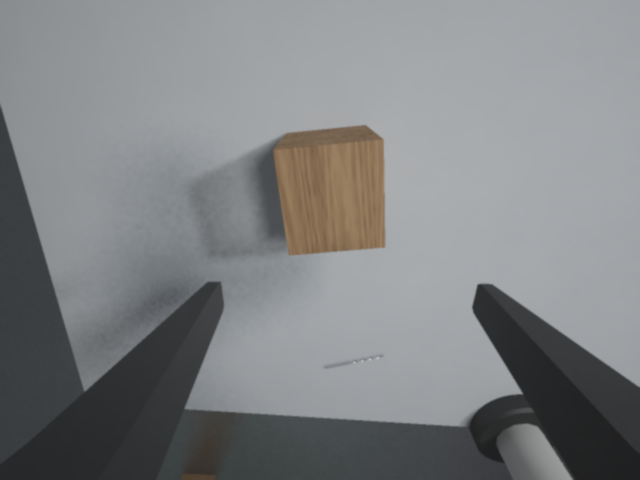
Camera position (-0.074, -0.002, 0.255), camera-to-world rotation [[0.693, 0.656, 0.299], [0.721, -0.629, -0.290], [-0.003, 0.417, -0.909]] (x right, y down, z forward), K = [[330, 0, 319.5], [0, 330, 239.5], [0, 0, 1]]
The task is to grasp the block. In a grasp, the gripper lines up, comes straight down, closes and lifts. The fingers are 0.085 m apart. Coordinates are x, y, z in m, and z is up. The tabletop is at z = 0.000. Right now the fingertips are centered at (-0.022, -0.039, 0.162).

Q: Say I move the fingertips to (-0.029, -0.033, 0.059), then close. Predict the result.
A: It's held firmly, and lifts cleanly.

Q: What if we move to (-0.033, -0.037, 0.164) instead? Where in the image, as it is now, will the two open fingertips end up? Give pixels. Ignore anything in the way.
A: (198, 272) and (465, 275)

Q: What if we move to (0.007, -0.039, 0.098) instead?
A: (296, 259) and (454, 260)
